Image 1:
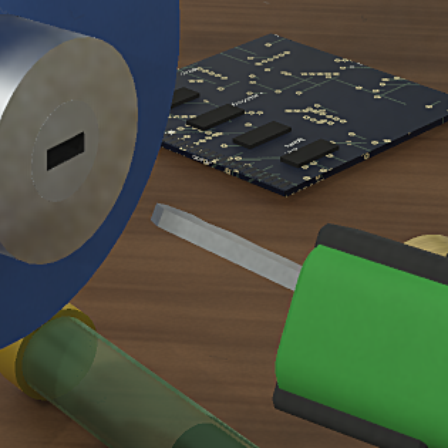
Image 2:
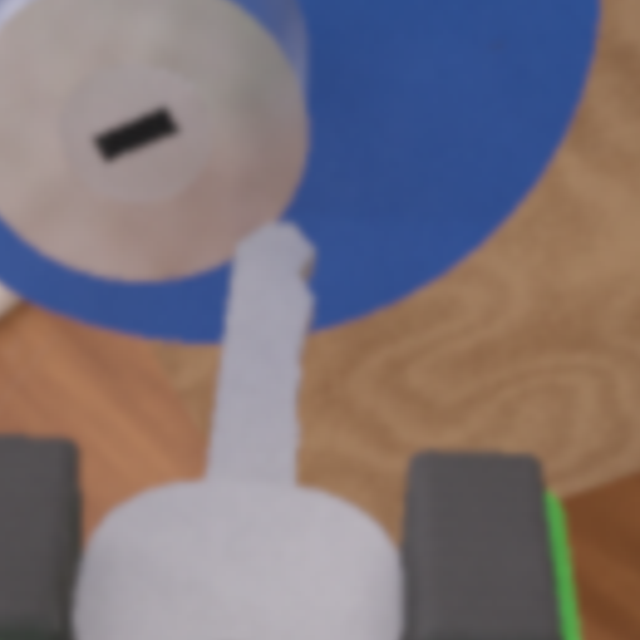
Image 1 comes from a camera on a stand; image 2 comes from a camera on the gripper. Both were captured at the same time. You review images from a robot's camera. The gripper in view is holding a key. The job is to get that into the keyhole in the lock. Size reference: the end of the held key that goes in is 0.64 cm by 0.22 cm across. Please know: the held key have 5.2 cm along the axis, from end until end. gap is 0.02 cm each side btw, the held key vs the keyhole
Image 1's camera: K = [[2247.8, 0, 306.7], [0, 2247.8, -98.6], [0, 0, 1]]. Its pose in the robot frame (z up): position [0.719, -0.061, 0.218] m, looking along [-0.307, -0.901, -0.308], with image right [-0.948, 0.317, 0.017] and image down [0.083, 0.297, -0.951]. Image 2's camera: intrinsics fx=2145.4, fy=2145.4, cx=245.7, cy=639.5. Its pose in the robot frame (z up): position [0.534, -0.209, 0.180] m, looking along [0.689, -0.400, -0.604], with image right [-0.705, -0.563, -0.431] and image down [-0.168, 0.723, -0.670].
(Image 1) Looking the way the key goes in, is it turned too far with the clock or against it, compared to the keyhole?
With it
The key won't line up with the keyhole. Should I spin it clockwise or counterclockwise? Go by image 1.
Spin it 27° counterclockwise.
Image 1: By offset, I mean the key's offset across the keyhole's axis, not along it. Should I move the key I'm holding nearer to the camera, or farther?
I should move it nearer.
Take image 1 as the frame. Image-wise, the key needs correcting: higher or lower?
Higher
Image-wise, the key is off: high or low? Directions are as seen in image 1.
Low
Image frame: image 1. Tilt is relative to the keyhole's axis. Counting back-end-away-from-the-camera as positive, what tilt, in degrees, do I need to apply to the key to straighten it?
3 degrees
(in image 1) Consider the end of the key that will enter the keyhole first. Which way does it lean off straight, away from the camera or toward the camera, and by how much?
Away from the camera, 3°
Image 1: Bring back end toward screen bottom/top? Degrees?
Toward screen top, 5°
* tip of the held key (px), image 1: (158, 212)
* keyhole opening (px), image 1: (65, 150)
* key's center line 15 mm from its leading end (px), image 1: (251, 255)
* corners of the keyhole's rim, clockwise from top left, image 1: (46, 150), (83, 131), (84, 151), (46, 171)
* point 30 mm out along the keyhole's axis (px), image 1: (271, 216)
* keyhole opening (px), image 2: (135, 134)
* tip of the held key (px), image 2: (279, 235)
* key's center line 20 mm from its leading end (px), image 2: (261, 402)
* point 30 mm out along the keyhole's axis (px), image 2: (110, 349)
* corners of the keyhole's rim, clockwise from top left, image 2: (90, 137), (166, 104), (181, 132), (105, 163)
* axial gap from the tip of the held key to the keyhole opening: 7.3 mm
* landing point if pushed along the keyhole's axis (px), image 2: (280, 187)
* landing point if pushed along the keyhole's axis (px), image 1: (111, 197)
